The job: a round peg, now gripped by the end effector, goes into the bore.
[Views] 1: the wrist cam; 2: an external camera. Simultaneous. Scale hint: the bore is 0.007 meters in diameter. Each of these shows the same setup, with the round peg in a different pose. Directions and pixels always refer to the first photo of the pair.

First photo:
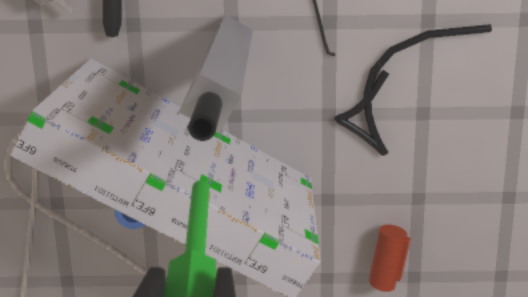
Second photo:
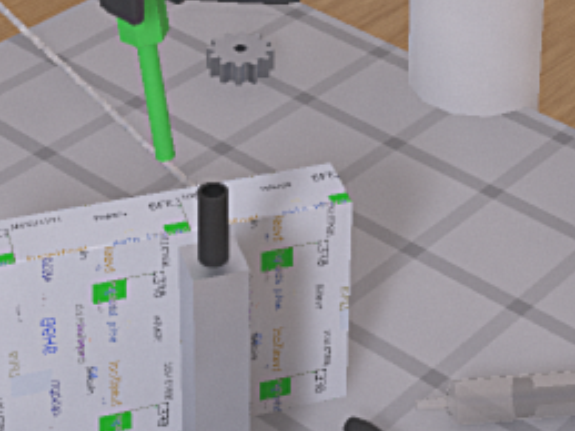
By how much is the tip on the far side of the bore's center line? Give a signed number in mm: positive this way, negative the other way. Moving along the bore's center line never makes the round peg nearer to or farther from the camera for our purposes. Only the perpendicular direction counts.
21.1

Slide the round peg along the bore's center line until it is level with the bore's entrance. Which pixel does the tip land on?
[201, 185]

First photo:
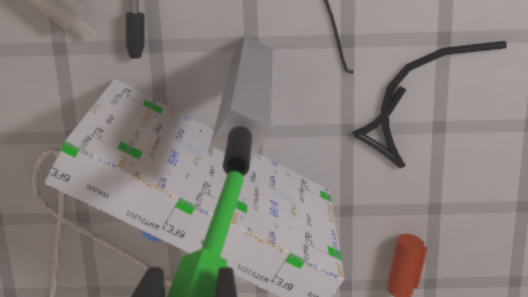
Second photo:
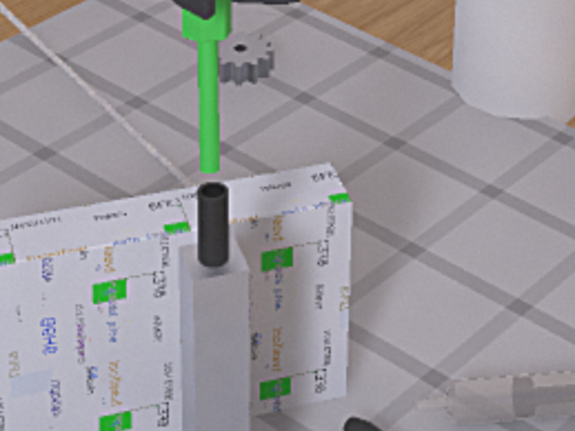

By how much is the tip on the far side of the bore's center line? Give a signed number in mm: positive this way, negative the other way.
1.2

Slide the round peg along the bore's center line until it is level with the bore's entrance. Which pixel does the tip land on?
[236, 169]

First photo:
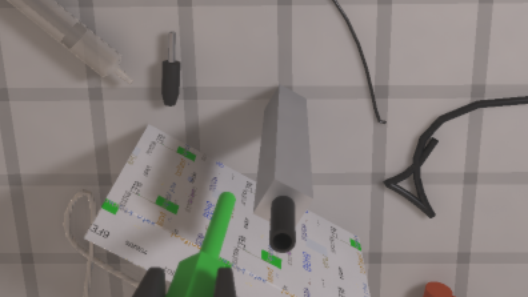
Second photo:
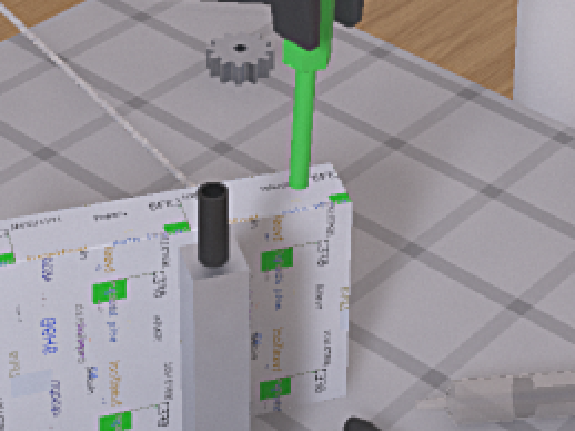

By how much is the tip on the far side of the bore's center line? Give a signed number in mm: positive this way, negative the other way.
-15.2

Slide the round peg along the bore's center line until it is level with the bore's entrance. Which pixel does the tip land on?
[227, 198]

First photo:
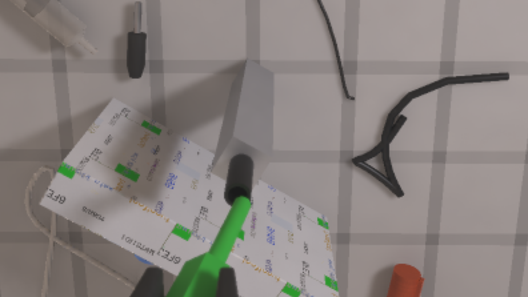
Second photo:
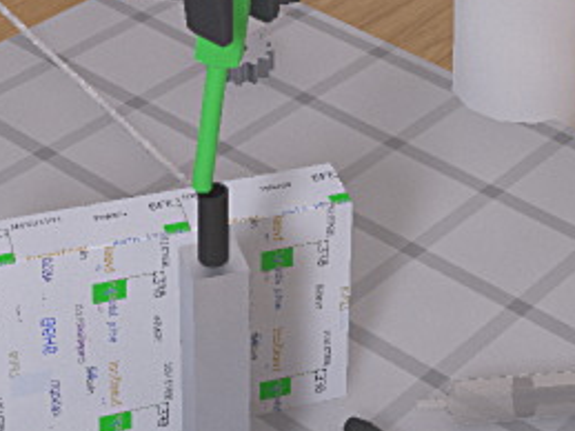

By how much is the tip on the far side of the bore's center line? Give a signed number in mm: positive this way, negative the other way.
2.8

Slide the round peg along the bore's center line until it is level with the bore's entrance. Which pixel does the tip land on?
[242, 203]
